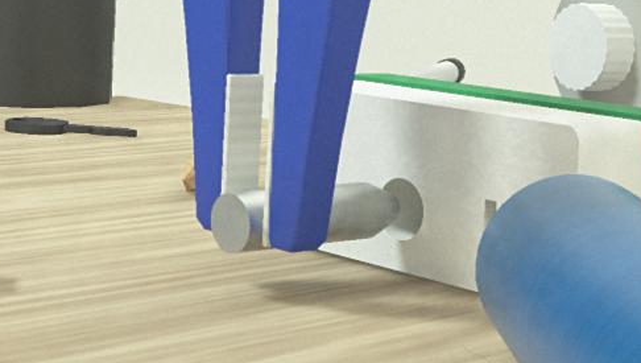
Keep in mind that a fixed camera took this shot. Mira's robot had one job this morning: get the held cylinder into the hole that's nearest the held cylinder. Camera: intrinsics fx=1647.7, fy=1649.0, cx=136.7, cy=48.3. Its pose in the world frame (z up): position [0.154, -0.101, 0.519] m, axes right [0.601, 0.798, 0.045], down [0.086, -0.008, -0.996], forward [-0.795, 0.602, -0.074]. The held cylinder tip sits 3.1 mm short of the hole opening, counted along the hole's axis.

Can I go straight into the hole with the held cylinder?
Yes. It's lined up and straight, so slide it straight in.

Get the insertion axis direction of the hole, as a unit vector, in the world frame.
[0.00, 1.00, 0.00]

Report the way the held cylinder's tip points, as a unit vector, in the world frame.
[0.00, 1.00, 0.00]

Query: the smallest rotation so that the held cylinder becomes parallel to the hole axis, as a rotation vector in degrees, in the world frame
[0, 0, 0]
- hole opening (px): (400, 209)
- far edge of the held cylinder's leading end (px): (377, 209)
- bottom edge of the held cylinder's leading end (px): (390, 223)
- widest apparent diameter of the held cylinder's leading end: 31 px
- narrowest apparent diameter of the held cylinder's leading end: 22 px
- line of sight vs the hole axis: 44.2°
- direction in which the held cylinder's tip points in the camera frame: [0.80, -0.01, 0.60]
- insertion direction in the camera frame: [0.80, -0.01, 0.60]
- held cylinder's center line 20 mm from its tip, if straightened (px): (308, 215)
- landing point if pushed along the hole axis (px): (400, 206)
